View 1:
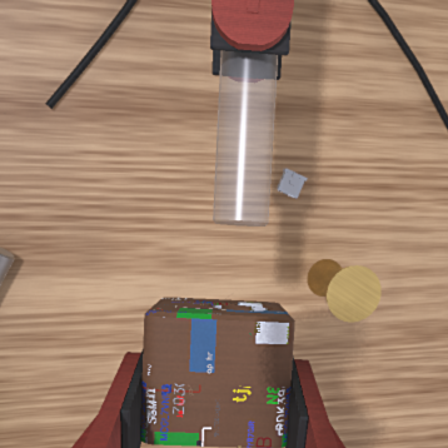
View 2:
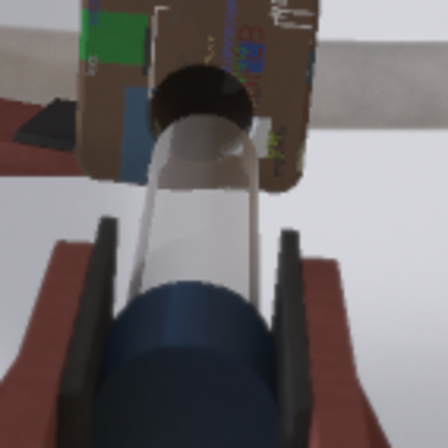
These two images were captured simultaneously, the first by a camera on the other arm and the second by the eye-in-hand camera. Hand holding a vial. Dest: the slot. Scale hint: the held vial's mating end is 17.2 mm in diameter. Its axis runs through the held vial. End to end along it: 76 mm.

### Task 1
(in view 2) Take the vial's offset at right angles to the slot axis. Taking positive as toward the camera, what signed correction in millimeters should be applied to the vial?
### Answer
-1 mm
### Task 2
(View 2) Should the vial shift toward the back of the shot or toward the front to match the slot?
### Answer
Toward the back
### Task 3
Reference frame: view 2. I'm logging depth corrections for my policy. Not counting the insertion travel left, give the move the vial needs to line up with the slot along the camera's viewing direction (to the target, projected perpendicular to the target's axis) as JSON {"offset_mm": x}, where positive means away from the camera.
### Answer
{"offset_mm": 1}
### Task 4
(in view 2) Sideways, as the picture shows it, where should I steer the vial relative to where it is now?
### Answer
Further left
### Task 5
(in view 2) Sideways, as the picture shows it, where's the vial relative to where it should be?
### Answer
Too far right
